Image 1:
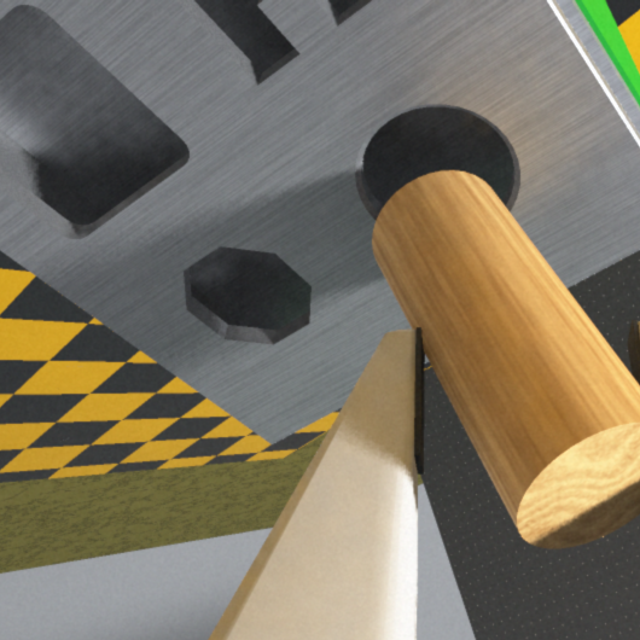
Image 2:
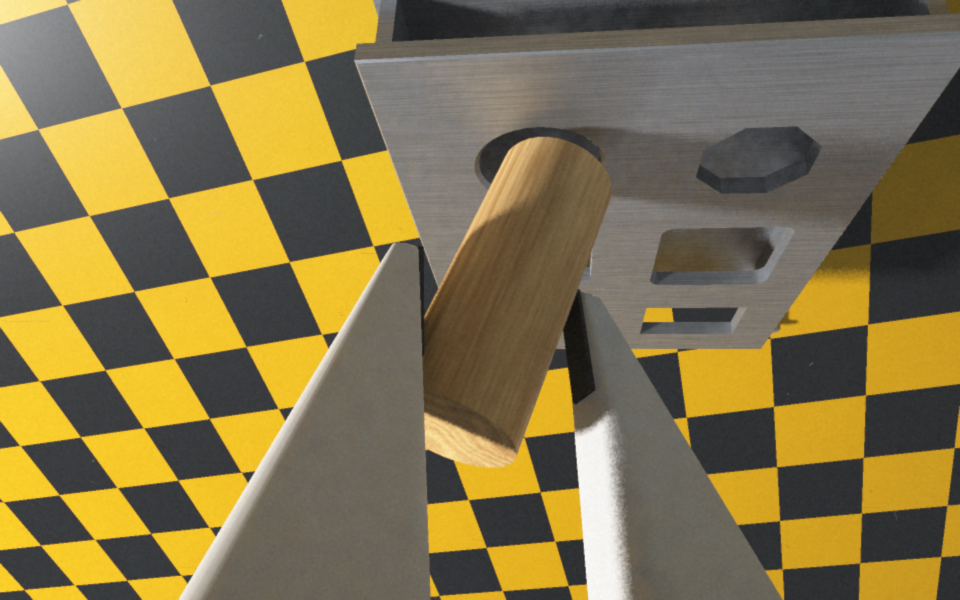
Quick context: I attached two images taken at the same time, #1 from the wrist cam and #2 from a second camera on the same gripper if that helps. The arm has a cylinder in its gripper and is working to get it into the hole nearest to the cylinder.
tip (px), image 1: [438, 231]
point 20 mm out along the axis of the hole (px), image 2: [539, 255]
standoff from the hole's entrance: 0.64 cm
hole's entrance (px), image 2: [539, 168]
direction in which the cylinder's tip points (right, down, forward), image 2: [0.35, -0.77, 0.54]
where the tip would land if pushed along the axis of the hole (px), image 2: [555, 155]
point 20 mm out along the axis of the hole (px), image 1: [437, 255]
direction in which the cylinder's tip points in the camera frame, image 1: [-0.40, -0.65, 0.65]
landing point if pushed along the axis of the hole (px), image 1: [438, 208]
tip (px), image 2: [556, 182]
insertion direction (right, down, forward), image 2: [0.04, -0.91, 0.41]
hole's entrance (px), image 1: [438, 180]
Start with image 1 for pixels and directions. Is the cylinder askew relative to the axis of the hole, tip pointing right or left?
left
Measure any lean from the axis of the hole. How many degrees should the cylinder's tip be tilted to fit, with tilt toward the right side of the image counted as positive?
21°
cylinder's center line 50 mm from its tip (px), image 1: [578, 453]
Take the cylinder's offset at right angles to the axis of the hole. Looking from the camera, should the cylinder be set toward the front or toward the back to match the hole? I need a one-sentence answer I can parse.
It should be set toward the front.
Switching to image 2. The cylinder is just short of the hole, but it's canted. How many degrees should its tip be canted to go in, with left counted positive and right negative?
+17°
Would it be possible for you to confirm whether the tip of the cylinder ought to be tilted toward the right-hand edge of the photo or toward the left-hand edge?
It ought to be tilted toward the left-hand edge.
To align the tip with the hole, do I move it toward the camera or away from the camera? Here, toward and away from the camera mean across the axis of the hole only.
away
